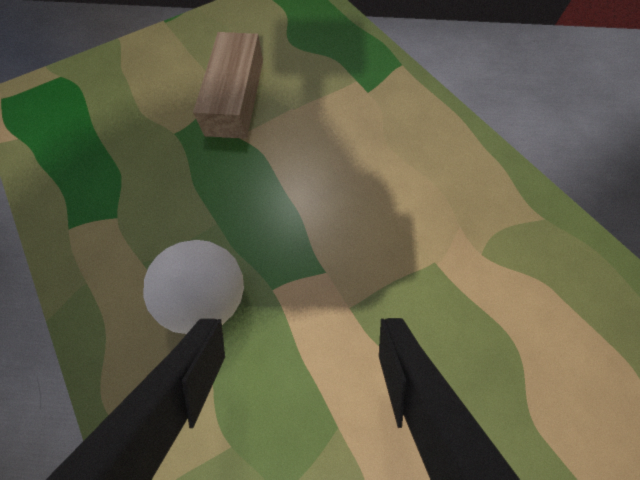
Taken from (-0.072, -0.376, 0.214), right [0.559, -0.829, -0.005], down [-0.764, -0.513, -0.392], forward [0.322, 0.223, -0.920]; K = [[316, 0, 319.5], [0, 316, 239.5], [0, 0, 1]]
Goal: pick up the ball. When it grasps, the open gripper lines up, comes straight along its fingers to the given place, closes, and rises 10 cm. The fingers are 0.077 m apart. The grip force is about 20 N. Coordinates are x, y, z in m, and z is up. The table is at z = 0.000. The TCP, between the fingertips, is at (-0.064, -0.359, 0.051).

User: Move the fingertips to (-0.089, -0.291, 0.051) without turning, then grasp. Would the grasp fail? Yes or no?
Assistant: Yes

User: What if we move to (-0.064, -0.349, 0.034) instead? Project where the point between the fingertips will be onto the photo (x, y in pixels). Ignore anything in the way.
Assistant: (288, 331)

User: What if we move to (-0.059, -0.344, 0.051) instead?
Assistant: (284, 311)

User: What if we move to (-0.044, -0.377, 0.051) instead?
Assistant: (354, 324)

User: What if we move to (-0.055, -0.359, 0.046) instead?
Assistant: (311, 324)
